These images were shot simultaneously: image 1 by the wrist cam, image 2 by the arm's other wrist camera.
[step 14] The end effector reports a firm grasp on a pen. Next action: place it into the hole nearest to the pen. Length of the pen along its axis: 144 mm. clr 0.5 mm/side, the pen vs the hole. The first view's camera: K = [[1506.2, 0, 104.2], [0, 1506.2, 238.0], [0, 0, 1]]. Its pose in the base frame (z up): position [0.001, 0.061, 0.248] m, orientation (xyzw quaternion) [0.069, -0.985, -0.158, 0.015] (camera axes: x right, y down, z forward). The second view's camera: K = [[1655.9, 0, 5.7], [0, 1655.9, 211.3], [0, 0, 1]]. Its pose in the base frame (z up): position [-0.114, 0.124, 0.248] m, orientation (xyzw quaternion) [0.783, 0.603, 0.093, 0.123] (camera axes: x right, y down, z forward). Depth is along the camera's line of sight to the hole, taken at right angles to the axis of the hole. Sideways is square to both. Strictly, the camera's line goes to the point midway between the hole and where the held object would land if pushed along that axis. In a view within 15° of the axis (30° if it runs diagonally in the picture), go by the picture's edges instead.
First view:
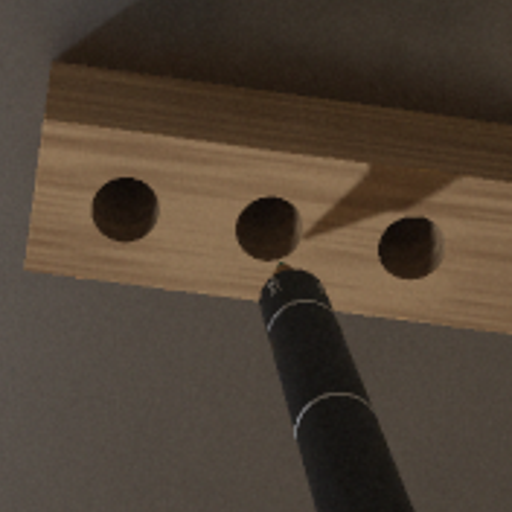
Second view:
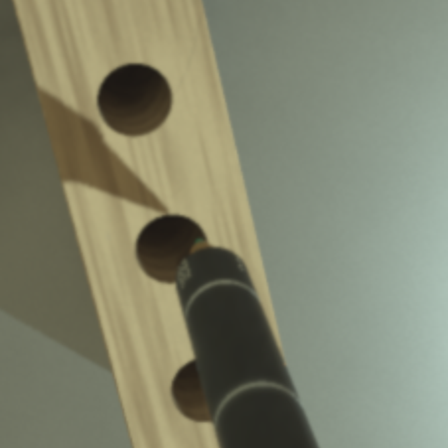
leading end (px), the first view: (280, 264)
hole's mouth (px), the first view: (269, 229)
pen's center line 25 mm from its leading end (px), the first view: (301, 326)
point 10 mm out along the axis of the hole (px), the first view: (277, 250)
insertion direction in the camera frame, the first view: [-0.01, -0.31, 0.95]
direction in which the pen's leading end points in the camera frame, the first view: [0.00, -0.31, 0.95]
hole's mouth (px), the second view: (171, 249)
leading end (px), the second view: (198, 241)
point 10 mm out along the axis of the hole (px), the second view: (178, 273)
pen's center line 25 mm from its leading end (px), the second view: (221, 309)
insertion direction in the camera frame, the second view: [0.00, -0.30, 0.95]
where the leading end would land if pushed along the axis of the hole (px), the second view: (195, 230)
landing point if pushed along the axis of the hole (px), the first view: (277, 254)
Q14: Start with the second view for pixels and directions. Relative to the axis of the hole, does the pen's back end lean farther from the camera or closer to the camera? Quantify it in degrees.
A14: 0°
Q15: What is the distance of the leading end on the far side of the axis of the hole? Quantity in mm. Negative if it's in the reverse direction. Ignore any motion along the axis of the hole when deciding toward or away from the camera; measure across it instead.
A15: -2
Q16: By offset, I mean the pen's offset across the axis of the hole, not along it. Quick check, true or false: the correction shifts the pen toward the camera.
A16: False
